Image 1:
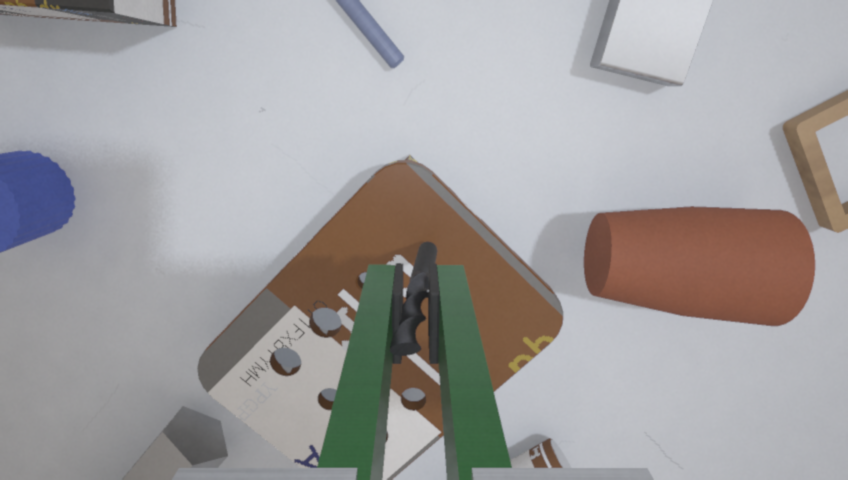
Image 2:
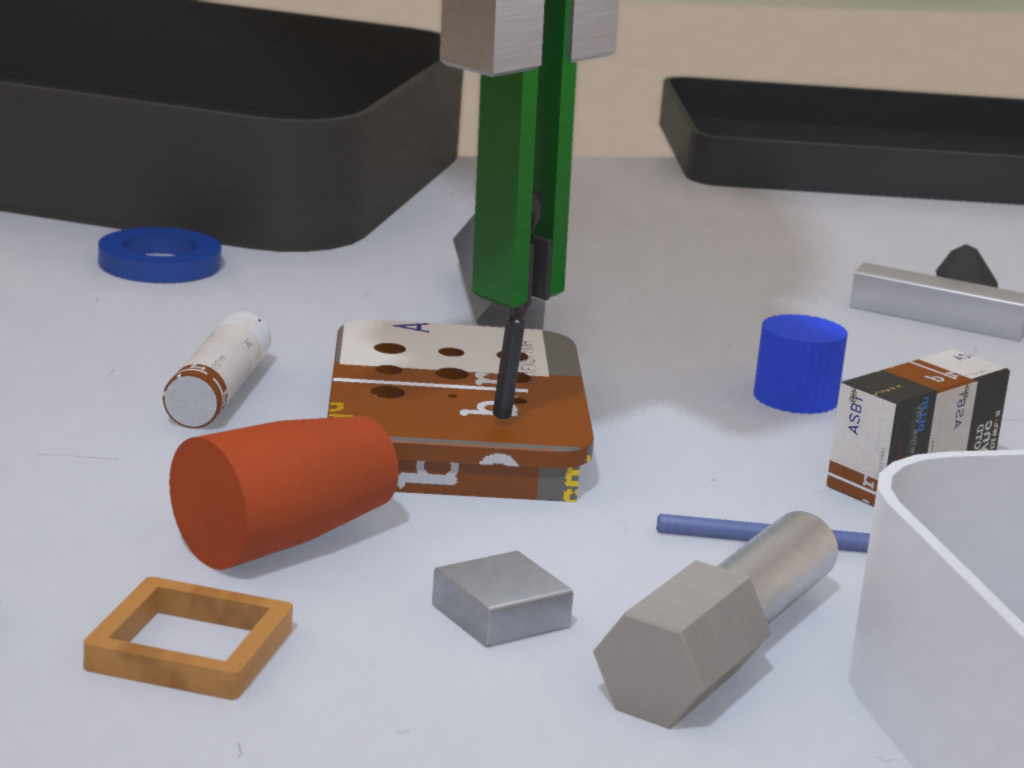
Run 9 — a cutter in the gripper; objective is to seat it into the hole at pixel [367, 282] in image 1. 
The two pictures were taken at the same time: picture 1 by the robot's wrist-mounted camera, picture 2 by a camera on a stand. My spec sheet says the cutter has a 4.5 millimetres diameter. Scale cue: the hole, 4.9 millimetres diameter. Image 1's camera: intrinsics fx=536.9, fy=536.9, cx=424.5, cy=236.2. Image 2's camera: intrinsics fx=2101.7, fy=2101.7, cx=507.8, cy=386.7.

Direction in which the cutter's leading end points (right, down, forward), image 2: [-0.14, 0.93, 0.34]
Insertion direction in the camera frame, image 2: [-0.08, 0.93, 0.35]
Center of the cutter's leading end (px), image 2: x=501, y=416

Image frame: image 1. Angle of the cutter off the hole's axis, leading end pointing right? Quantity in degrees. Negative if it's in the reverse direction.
3

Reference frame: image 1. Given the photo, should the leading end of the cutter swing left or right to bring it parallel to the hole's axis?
Left

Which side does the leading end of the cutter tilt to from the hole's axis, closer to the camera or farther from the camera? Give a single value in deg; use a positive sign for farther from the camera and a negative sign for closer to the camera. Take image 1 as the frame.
1
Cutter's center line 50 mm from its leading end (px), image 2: x=532, y=210
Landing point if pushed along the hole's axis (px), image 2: x=501, y=424

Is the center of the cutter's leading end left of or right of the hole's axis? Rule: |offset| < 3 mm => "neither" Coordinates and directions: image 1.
Right
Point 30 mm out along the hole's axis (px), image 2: x=527, y=281
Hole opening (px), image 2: x=517, y=399
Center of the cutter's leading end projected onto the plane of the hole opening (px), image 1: x=428, y=247
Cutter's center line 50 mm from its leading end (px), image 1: x=408, y=337
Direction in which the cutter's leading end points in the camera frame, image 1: [0.07, -0.24, 0.97]
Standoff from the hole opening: 2.2 mm

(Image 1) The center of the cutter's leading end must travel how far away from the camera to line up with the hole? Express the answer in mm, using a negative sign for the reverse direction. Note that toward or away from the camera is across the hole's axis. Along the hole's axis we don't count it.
11.9
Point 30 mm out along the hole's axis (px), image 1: x=348, y=336
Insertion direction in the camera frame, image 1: [0.01, -0.27, 0.96]
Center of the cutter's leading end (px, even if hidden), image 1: x=428, y=250

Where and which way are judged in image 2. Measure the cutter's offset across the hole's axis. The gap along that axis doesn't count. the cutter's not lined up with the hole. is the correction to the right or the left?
to the right
